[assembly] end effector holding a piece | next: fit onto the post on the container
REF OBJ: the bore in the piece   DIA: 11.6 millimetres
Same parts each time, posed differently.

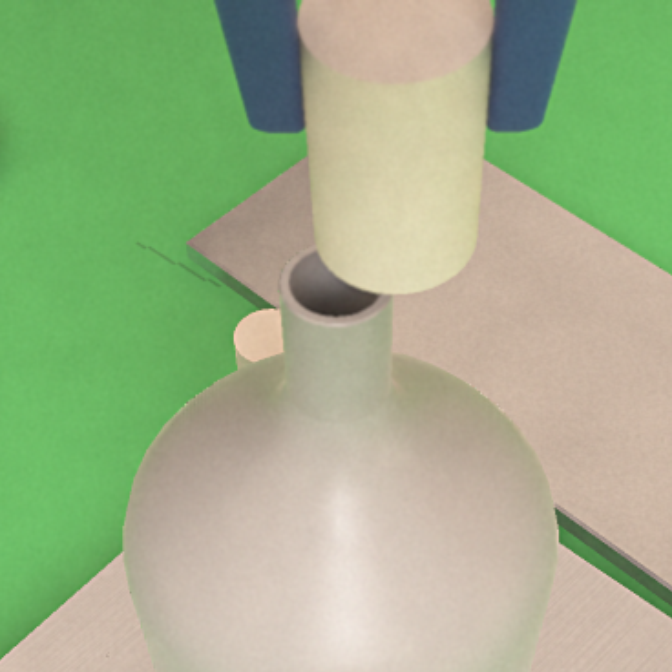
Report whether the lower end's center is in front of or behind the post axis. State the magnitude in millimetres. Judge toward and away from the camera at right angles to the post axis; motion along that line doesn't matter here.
in front, 1 mm
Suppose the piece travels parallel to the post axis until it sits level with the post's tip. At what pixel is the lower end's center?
x=394, y=286
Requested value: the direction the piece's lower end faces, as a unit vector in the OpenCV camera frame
[0.01, 0.45, 0.89]
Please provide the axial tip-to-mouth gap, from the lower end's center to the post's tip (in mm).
6 mm

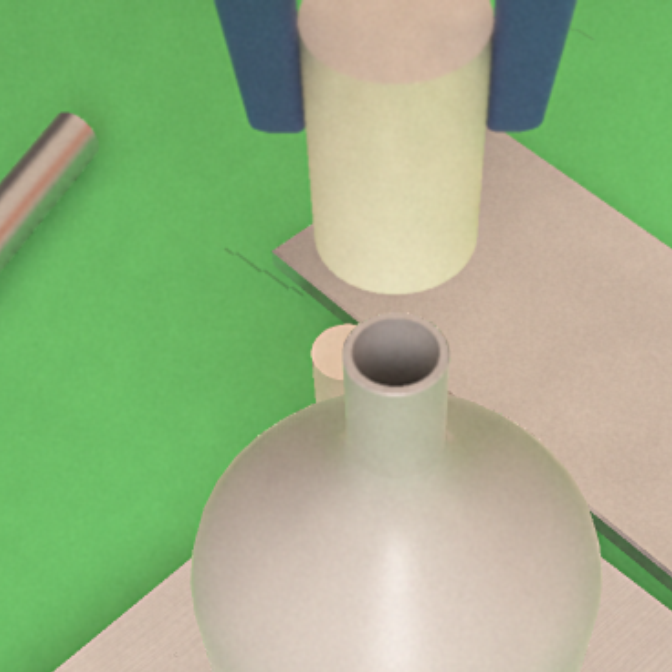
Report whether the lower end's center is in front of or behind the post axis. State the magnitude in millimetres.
0 mm
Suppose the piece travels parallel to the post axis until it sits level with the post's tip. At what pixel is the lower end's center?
x=395, y=352
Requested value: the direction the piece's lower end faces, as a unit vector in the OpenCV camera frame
[0.01, 0.45, 0.89]
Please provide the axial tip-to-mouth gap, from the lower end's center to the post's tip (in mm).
16 mm

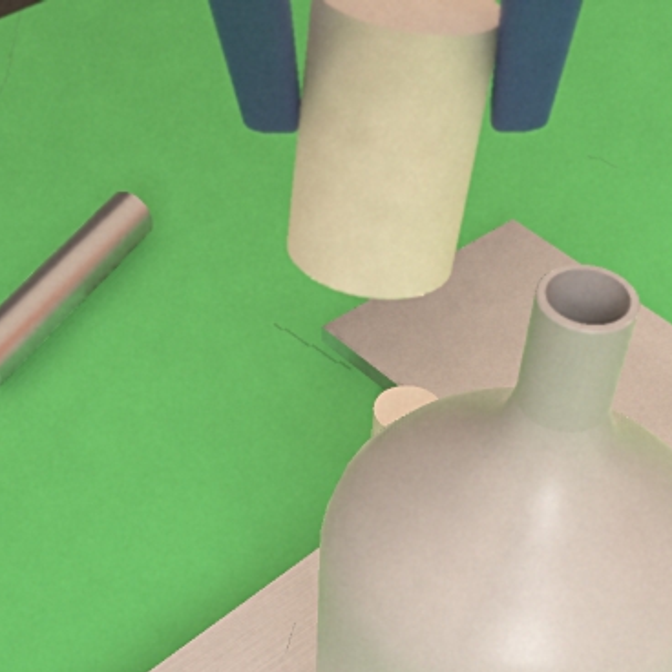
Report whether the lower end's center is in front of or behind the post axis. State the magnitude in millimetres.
in front, 17 mm
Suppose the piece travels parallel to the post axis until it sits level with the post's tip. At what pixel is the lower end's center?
x=362, y=372
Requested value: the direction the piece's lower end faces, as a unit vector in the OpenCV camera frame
[-0.15, 0.69, 0.71]
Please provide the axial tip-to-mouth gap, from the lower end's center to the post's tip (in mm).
13 mm

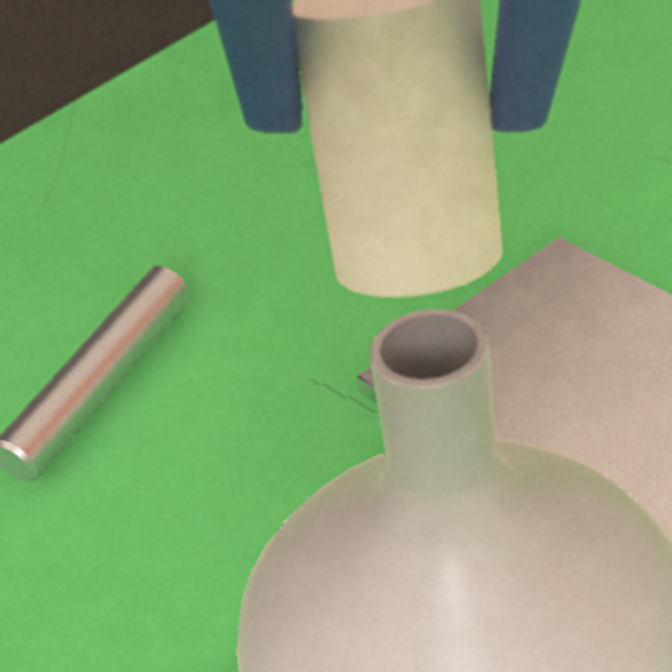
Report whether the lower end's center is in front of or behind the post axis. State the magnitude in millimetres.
behind, 2 mm
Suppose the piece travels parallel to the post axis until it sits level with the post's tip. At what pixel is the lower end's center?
x=427, y=335
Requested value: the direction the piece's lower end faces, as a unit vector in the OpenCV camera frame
[0.15, 0.77, 0.62]
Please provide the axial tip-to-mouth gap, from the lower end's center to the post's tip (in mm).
8 mm

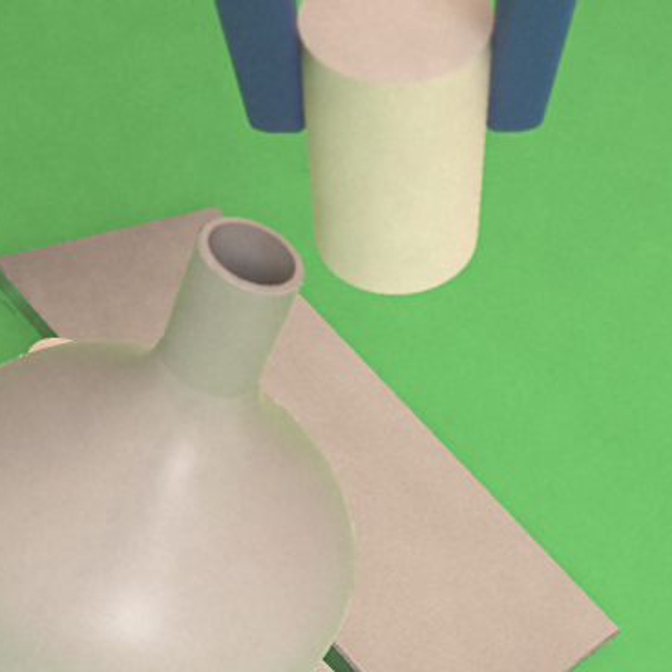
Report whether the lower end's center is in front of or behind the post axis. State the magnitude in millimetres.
in front, 4 mm
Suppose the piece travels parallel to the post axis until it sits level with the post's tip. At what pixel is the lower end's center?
x=349, y=329
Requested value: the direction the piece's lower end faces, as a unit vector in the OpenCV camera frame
[0.01, 0.45, 0.89]
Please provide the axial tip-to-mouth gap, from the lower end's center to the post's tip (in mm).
11 mm

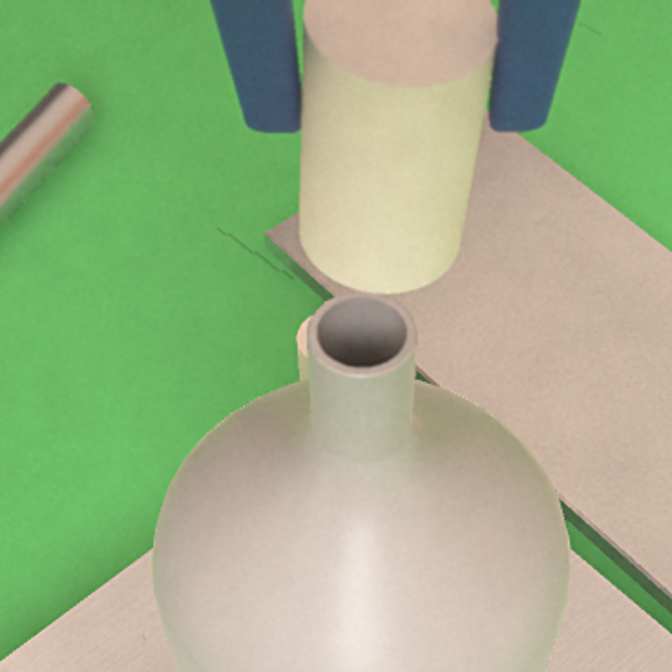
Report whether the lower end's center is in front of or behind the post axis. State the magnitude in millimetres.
behind, 1 mm
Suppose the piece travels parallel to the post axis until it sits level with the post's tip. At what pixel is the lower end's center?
x=378, y=327
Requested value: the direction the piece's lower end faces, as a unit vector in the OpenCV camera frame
[-0.08, 0.44, 0.89]
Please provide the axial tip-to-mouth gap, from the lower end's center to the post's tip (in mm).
12 mm

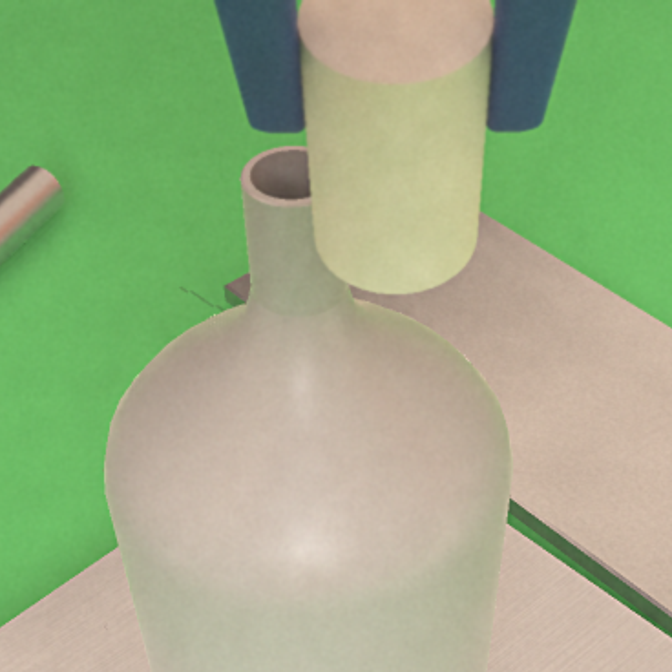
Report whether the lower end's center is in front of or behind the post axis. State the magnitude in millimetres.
in front, 22 mm
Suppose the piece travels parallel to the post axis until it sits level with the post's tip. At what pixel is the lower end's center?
x=394, y=304
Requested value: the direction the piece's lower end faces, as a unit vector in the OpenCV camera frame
[0.01, 0.45, 0.89]
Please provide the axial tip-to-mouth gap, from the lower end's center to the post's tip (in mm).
8 mm

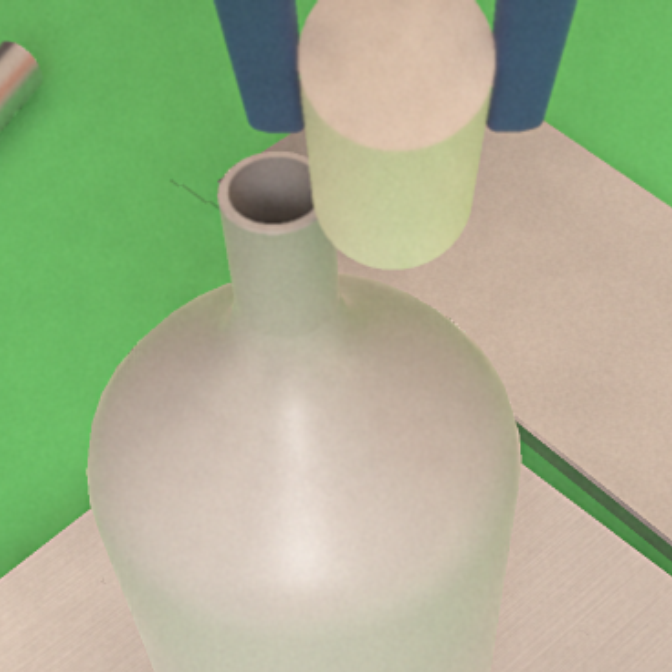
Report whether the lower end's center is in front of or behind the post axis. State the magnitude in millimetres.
in front, 4 mm
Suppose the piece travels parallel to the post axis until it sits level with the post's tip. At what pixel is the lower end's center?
x=392, y=217
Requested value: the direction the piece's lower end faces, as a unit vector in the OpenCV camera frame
[-0.01, 0.10, 0.99]
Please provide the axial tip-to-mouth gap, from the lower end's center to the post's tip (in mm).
3 mm
